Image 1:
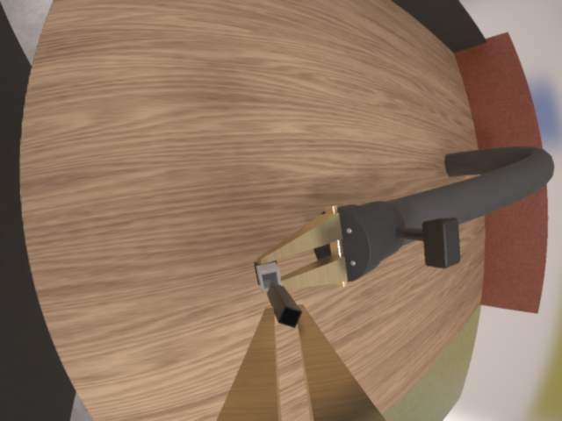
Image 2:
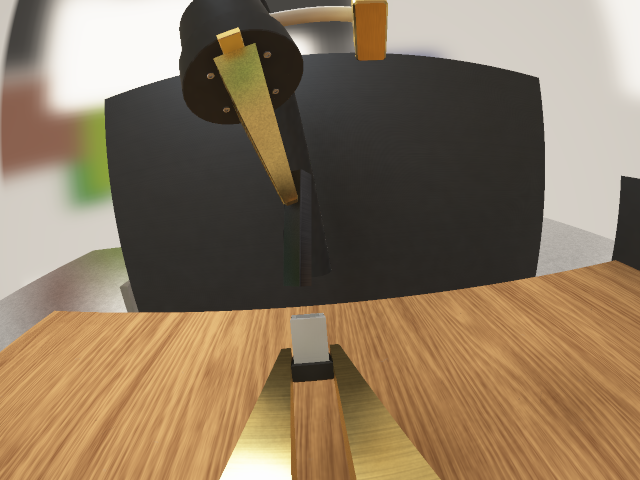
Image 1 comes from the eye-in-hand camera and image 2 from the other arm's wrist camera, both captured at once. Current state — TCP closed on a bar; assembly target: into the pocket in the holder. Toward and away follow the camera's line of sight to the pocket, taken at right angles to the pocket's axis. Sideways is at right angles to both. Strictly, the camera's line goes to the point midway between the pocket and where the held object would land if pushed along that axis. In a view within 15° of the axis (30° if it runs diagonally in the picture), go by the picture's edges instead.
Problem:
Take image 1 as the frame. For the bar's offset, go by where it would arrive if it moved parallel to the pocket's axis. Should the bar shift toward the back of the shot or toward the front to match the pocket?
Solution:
Toward the front
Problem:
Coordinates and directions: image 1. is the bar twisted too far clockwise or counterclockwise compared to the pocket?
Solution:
clockwise
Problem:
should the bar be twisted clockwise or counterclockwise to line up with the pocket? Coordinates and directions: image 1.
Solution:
counterclockwise
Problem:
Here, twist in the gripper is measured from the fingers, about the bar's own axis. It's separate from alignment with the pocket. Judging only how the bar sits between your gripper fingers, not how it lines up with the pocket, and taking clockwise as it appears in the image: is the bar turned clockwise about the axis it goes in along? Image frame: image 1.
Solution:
Yes
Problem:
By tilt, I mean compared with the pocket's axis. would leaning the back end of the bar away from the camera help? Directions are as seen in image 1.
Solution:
yes
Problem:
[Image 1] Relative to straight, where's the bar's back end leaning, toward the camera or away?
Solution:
It's leaning toward the camera.
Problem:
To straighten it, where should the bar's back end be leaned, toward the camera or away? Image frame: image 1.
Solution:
It should be leaned away from the camera.
